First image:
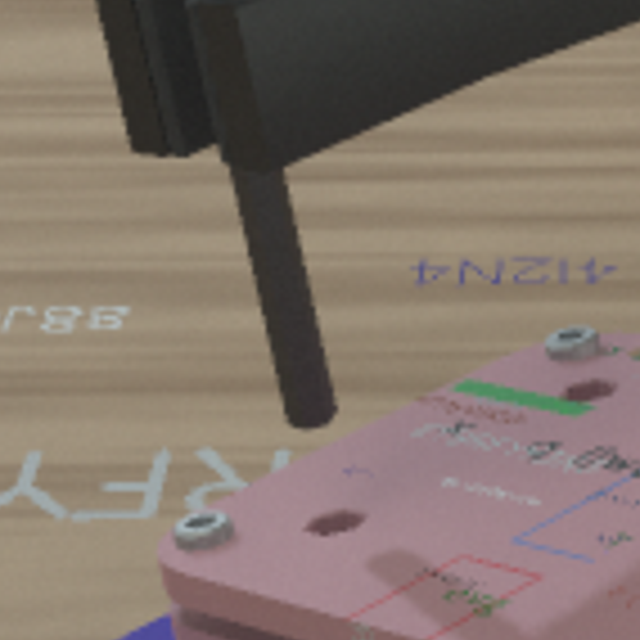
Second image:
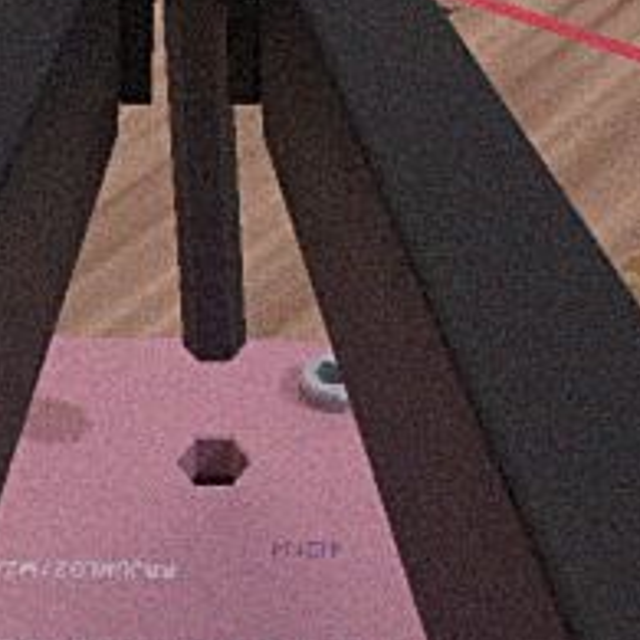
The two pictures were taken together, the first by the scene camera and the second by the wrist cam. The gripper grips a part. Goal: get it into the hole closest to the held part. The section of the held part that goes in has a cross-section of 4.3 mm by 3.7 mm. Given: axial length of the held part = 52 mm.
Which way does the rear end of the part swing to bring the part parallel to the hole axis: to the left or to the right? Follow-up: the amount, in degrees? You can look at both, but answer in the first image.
Right, 1 degree
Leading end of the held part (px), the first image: x=313, y=420
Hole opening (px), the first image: x=335, y=522
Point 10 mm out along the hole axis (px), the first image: x=313, y=409
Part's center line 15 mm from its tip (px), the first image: x=275, y=254
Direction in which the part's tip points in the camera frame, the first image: [0.17, 0.93, 0.34]
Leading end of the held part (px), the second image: x=214, y=347
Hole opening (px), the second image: x=213, y=459
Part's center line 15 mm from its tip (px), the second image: x=203, y=147
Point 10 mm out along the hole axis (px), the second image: x=213, y=337
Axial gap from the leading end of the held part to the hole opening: 9.1 mm
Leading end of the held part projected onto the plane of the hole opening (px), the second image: x=214, y=458
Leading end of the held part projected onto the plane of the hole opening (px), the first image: x=333, y=522
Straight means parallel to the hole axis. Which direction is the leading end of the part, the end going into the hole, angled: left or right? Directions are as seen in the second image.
right
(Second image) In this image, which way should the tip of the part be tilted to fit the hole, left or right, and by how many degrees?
Left, 3 degrees
